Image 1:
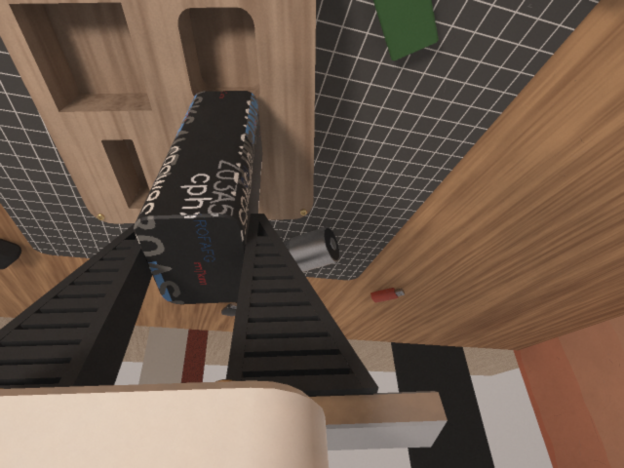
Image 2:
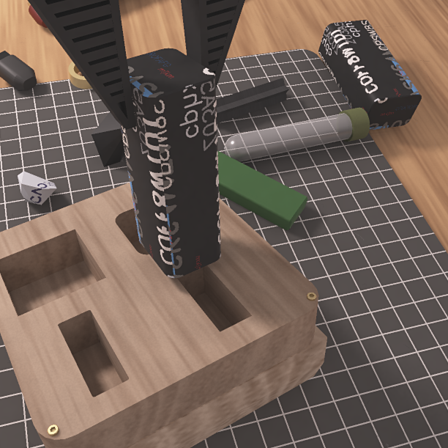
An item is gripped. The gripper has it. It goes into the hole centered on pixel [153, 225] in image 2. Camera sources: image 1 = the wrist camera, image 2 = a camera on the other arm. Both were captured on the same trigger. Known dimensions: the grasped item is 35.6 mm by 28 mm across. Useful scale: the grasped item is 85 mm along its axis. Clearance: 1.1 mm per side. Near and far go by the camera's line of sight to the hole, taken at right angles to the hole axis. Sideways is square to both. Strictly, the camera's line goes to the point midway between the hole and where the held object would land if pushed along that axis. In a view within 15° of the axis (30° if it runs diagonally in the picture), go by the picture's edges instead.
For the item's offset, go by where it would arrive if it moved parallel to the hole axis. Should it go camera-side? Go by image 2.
No.
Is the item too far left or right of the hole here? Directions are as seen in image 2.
right
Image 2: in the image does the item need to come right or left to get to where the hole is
left
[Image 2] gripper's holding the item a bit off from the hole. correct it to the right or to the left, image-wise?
to the left
